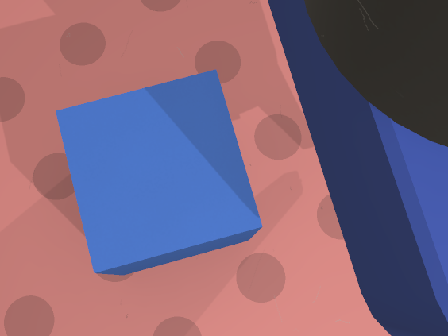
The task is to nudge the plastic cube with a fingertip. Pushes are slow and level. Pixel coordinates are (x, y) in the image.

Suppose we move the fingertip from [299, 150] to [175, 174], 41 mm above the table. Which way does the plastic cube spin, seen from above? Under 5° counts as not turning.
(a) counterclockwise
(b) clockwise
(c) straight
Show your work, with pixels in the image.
In the image, it goes mostly left.
The center of mass is at [164, 184]. Projected to the push's height, it's at [161, 177].
The push's line passes through the center of mass.
Pushing left, through the center of mass, slides it with almost no turn.
Answer: c
